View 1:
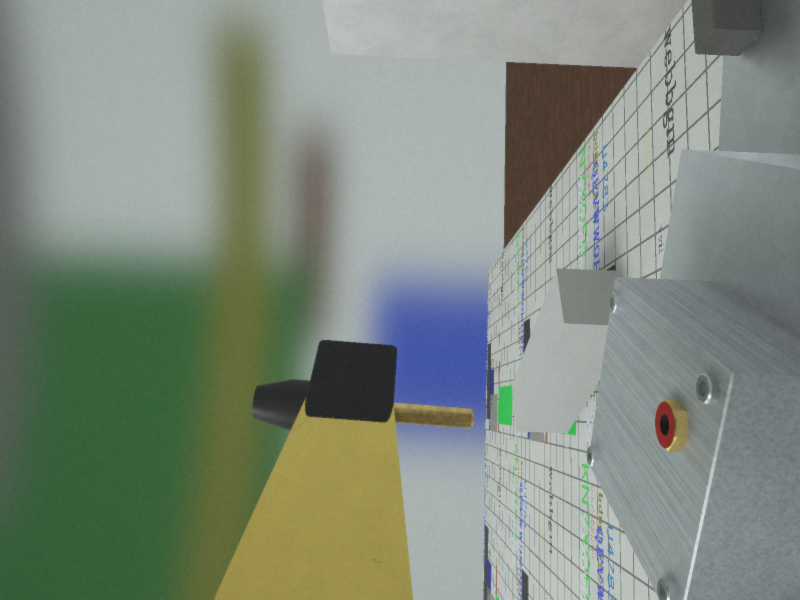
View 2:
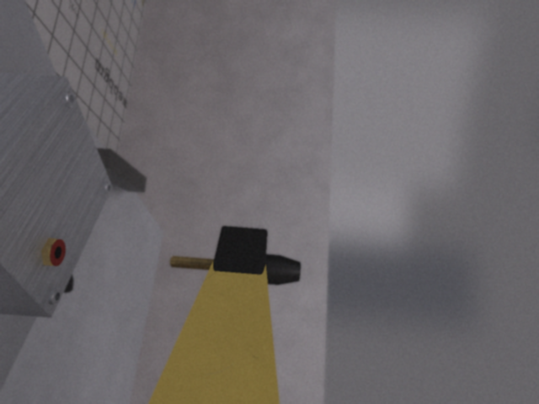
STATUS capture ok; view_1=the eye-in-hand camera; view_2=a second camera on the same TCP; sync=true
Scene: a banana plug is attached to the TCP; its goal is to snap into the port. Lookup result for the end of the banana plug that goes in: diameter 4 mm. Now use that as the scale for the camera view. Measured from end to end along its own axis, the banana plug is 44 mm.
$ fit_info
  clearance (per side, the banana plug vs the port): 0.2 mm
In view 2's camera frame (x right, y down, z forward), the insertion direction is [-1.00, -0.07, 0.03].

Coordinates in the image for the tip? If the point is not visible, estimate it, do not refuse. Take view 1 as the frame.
(473, 419)

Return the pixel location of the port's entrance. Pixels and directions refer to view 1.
(664, 424)

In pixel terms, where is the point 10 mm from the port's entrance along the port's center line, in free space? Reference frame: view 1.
(615, 422)

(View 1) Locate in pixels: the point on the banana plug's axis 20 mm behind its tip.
(374, 411)

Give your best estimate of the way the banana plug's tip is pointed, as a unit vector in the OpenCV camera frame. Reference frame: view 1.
[1.00, 0.08, 0.01]

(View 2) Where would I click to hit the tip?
(170, 261)

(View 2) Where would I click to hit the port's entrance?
(58, 252)

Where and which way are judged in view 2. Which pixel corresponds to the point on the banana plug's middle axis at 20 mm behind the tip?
(229, 266)

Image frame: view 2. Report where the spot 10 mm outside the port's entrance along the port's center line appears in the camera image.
(86, 254)

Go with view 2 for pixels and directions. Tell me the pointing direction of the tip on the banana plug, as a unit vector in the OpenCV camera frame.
[-1.00, -0.08, -0.01]

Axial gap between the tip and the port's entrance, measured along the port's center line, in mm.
38.9 mm

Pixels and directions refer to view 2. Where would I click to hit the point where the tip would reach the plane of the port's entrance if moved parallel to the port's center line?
(57, 253)

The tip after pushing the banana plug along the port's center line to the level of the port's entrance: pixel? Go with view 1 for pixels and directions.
(665, 426)

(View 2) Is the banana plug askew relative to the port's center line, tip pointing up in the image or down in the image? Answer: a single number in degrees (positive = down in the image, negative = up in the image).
0

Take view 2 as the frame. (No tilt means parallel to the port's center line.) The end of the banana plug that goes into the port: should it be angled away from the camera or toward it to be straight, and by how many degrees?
Away from the camera, 2°

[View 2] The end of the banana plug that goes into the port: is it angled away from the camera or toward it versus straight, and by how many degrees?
Toward the camera, 2°
